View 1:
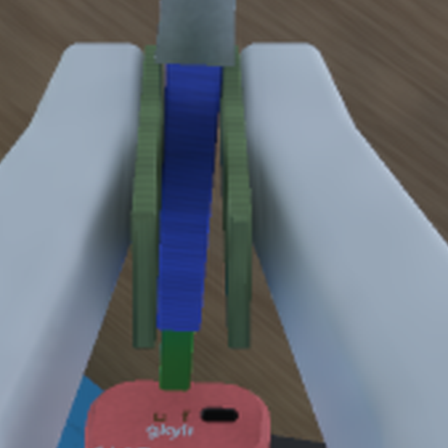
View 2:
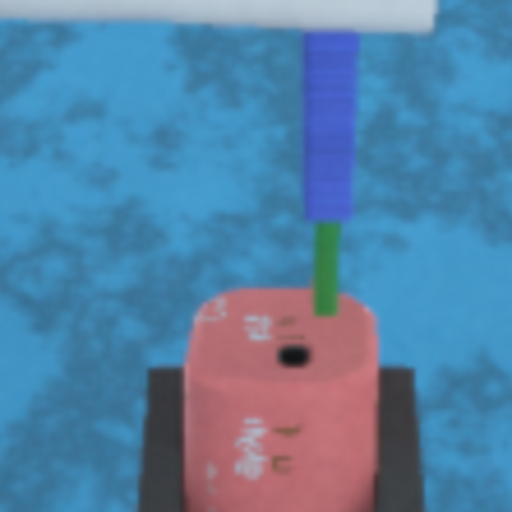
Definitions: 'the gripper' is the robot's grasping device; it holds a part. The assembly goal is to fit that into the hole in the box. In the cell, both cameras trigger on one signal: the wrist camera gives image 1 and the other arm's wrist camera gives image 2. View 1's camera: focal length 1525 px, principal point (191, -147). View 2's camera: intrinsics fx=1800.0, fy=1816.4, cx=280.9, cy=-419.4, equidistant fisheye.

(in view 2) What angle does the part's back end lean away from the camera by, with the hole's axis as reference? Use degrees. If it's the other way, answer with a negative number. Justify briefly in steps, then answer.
Tip at (325, 307)
20 mm back along its center line: (330, 70)
If it were straight, that would be at (330, 66)
The difference has a component of 4.0 px closer to the camera
At about 3.43 px/mm, that's 4.0 / 3.43 = 1.2 mm
Its back end leans asin(1.2 / 20) = 3° that way, so its tip points farther from the camera
Final answer: -3
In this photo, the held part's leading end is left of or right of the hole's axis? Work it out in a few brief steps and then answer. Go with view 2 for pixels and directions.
Tip at (325, 307), hole at (294, 355)
Gap along the axis ≈ 2.0 mm
Pushed straight in, it lands at (324, 330)
Its miss has a component of 29.7 px right
Scale that way ≈ 12.87 px/mm
Offset = 29.7 / 12.87 = 2.3 mm
Final answer: right
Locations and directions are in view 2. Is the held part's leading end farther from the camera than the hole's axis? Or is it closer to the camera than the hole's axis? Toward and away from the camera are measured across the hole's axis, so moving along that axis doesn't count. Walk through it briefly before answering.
View 2: tip at (325, 307), hole at (294, 355)
View 1: tip at (174, 385), hole at (219, 415)
Let g be the gap along the axis, d the offset away from view 2's camera, and s the offset to the right in view 2
s ≈ 2.3 mm
In view 2 it looks 3.9 mm out along the axis: 0.91 g + 0.41 d = 3.9
In view 1 it looks -5.0 mm across the axis (right is positive): -1.0 d + 0.03 s = -5.0
Solving: g = 2.0 mm, d = 5.1 mm
Final answer: farther
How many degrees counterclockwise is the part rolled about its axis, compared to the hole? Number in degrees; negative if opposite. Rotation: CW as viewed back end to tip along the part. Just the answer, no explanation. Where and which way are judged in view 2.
3
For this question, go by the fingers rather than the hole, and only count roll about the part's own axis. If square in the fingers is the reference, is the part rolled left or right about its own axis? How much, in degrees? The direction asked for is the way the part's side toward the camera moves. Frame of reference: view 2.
0°
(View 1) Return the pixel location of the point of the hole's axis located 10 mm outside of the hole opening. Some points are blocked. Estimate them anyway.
(219, 339)
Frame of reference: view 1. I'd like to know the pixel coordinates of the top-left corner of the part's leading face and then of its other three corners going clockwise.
(158, 379), (190, 380), (190, 392), (158, 390)
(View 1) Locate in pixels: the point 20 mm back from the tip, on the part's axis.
(184, 231)
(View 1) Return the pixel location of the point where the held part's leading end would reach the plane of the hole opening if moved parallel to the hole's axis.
(174, 400)
